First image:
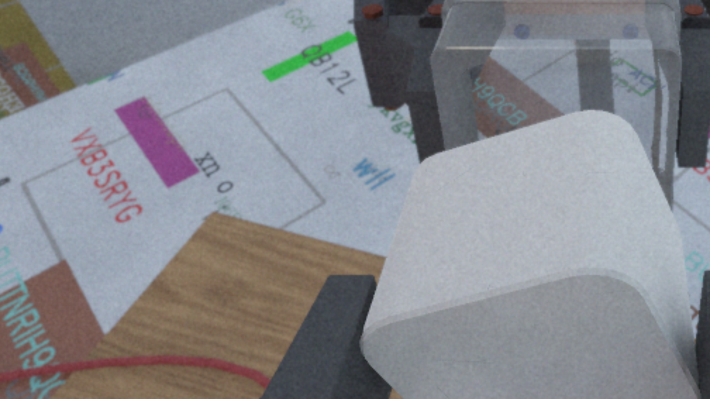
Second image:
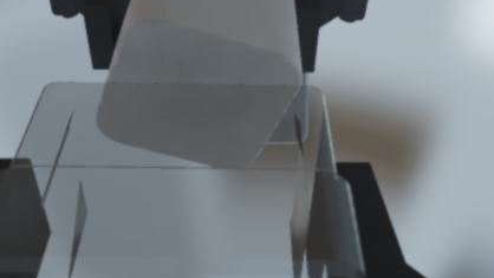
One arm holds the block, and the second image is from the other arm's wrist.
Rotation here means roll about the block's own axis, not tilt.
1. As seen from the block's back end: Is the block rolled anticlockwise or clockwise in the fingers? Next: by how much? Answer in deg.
anticlockwise, 20 degrees
